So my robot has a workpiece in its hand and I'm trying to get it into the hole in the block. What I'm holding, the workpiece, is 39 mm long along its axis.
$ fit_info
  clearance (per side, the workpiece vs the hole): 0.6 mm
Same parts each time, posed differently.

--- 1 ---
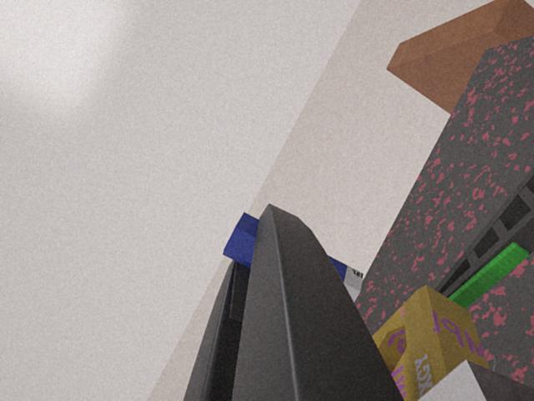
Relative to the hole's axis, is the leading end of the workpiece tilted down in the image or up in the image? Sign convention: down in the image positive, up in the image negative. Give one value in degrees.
-4

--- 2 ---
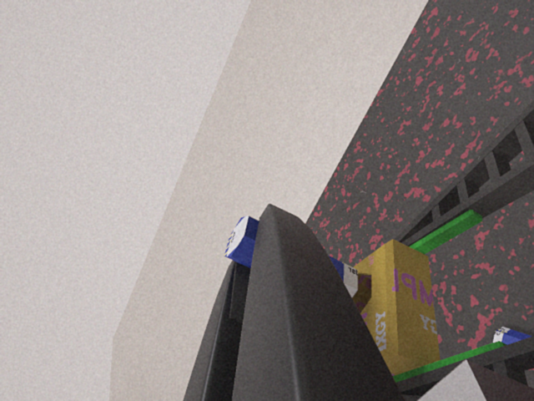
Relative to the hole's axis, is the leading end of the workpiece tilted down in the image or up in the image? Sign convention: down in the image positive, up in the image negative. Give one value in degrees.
+2

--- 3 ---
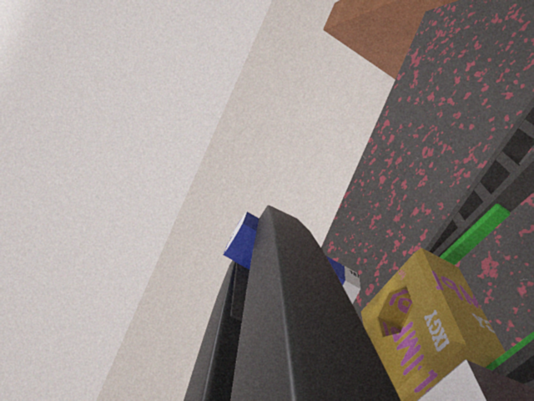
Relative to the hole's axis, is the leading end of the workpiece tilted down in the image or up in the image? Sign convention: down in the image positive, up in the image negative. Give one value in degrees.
+3

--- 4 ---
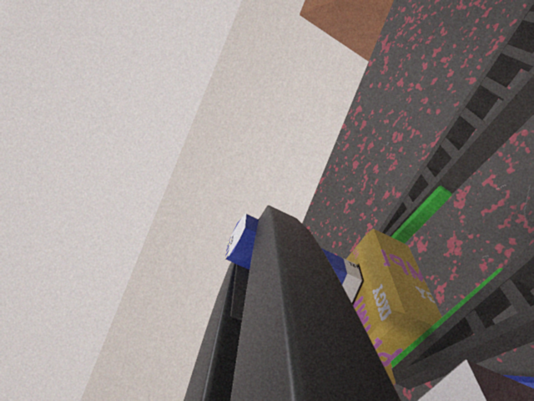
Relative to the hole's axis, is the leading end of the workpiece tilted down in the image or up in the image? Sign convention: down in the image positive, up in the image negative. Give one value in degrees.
0

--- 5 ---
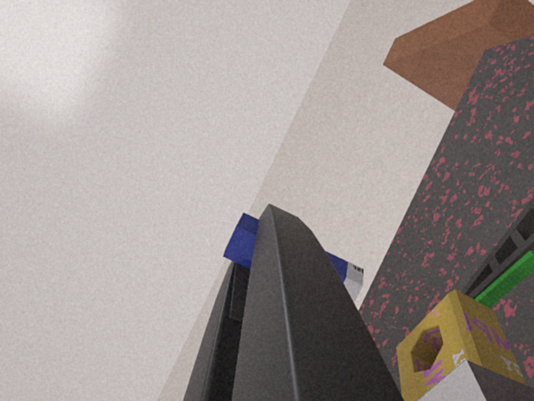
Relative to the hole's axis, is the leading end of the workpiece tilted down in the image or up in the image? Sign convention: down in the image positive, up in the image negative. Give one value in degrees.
-4

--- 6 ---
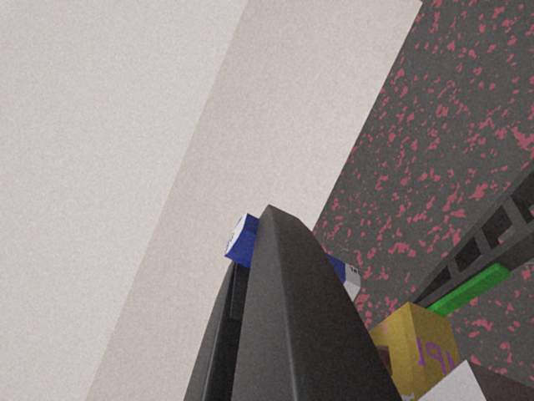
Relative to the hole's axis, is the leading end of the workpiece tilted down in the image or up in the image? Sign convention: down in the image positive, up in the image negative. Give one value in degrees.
+3

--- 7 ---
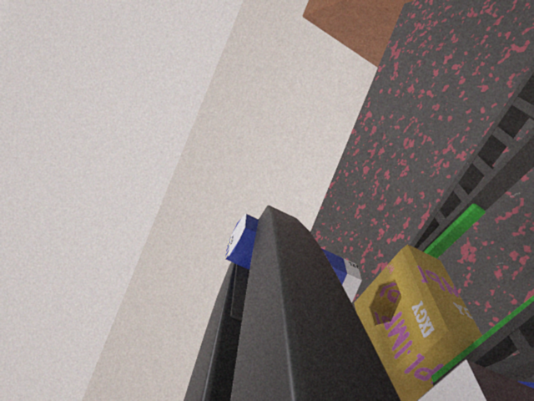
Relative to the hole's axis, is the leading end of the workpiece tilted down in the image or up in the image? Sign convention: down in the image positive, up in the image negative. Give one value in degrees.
0

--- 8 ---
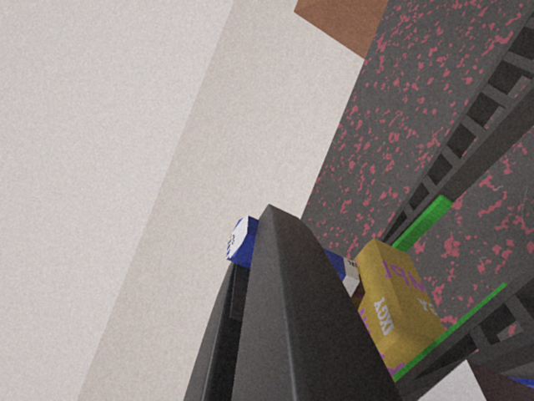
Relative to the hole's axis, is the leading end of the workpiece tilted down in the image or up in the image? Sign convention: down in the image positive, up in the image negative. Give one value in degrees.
-1
